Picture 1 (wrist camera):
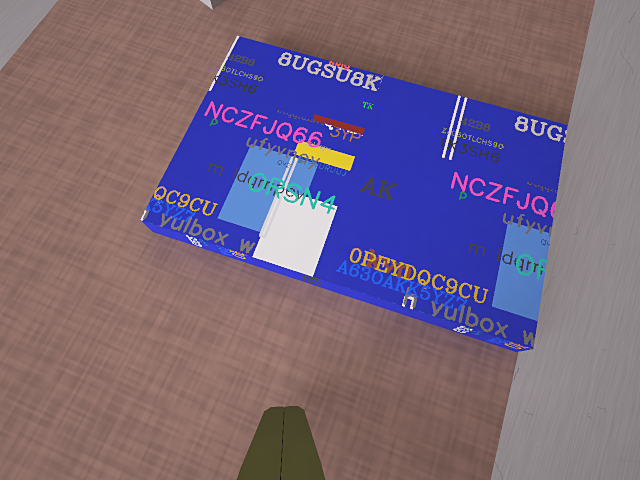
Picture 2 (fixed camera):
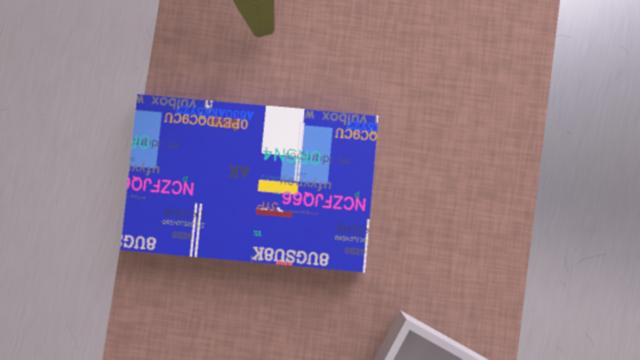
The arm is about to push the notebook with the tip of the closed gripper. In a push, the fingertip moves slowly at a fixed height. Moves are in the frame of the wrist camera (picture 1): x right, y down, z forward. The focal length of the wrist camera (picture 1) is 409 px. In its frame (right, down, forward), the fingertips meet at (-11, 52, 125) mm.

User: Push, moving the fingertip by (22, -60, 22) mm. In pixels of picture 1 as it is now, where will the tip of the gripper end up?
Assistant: (349, 218)

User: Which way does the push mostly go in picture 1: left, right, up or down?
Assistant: up

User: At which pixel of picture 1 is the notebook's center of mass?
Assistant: (362, 177)

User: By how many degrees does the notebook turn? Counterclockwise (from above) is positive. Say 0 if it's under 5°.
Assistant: 0

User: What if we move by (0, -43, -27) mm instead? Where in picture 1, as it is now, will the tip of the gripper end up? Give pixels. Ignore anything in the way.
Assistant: (275, 278)

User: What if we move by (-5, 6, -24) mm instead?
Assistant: (255, 475)

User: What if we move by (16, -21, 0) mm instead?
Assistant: (338, 342)
